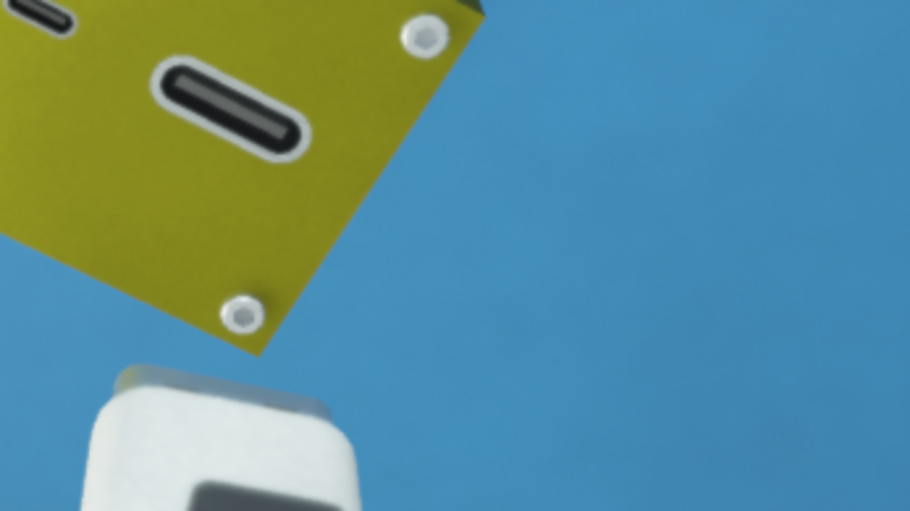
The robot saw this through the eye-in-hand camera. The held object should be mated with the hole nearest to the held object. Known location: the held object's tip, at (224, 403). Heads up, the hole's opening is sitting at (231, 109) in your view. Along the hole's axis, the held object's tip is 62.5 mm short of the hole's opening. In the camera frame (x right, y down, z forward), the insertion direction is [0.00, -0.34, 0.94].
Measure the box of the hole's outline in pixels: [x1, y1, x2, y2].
[160, 64, 301, 154]
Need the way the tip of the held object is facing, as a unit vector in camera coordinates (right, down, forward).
[0.00, -0.34, 0.94]
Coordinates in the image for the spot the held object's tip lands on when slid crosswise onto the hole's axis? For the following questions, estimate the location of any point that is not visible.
(228, 416)
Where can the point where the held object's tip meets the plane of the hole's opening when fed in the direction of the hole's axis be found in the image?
(228, 99)
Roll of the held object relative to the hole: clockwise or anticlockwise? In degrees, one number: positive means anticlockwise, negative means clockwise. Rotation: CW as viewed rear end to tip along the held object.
16
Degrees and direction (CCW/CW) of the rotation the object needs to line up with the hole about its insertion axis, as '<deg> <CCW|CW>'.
16 CW
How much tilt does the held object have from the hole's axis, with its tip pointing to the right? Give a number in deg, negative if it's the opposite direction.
0
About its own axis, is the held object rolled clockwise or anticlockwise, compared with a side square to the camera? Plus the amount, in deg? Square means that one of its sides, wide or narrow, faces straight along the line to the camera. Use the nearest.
13° clockwise
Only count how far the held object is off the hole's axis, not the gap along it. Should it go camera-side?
No.
